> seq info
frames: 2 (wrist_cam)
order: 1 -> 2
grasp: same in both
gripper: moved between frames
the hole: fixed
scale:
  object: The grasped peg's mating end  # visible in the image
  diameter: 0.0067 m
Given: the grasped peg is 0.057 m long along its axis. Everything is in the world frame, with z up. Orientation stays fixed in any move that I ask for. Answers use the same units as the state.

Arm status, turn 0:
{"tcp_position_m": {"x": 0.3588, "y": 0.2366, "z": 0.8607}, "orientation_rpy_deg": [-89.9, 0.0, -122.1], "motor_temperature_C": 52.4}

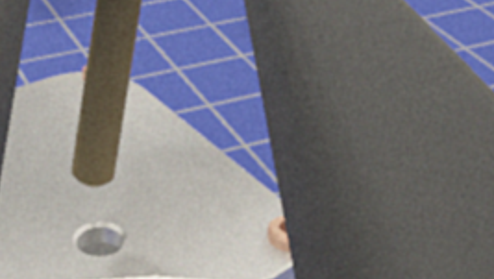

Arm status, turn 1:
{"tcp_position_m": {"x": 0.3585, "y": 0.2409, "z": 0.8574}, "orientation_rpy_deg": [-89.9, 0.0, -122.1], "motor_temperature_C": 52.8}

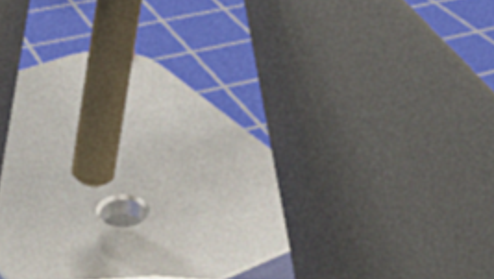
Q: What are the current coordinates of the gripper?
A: {"x": 0.3585, "y": 0.2409, "z": 0.8574}
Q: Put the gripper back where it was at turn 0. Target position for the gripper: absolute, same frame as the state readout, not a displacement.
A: {"x": 0.3588, "y": 0.2366, "z": 0.8607}
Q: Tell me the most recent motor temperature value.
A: 52.8 C
